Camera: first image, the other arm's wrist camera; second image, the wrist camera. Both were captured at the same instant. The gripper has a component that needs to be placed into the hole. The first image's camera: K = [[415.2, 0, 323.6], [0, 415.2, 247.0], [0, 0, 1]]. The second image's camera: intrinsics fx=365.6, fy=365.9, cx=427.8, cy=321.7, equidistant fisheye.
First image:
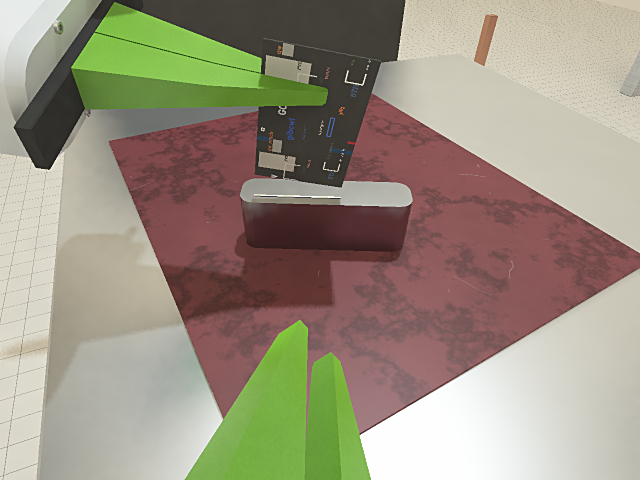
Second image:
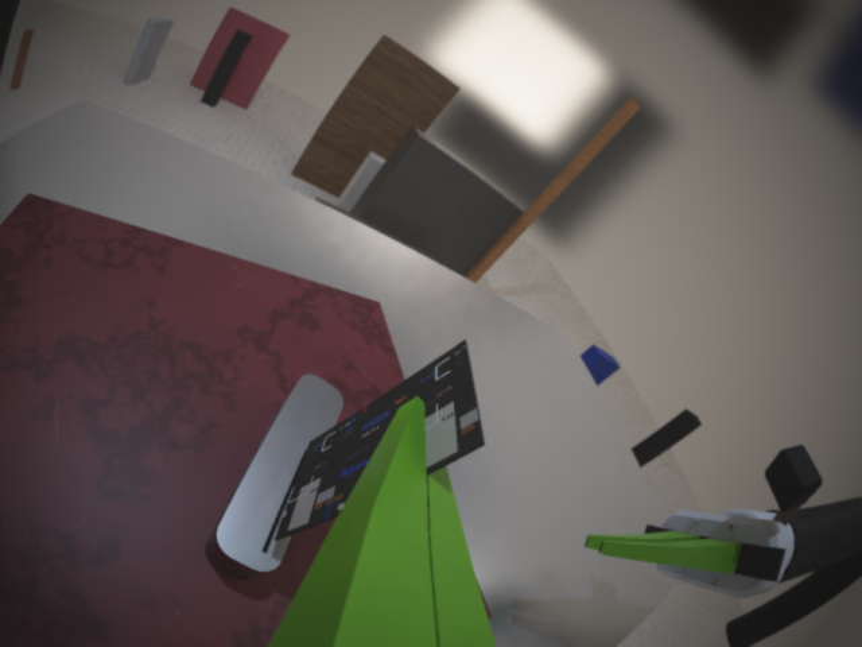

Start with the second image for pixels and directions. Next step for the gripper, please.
Tilt the component's tail end 15° left and 7° down in the image, pivoting on its tip. Move the component 1.0 mm right and 1.0 mm down in the image. Then slide it straight in.

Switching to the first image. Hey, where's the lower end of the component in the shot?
(298, 180)

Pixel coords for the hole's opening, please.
(297, 196)

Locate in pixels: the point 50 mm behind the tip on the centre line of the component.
(311, 115)

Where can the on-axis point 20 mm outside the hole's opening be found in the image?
(296, 169)

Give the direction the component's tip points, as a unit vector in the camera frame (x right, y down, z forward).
[-0.18, 0.55, 0.81]

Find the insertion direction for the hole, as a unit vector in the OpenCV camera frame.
[-0.03, 0.75, 0.66]

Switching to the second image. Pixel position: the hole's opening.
(287, 497)

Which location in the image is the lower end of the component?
(293, 486)

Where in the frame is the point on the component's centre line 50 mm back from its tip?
(384, 436)

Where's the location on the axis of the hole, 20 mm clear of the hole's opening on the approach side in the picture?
(303, 482)

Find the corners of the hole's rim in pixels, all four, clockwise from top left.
(305, 451), (307, 453), (266, 550), (263, 548)

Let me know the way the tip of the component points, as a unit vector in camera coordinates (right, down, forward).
[-0.79, 0.56, 0.26]

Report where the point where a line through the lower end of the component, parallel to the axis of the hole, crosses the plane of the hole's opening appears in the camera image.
(285, 494)

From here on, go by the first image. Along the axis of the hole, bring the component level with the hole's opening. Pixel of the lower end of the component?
(298, 195)

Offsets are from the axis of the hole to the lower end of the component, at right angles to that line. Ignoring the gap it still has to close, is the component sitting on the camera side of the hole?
No

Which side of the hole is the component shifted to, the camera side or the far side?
The far side, 1.1 mm.
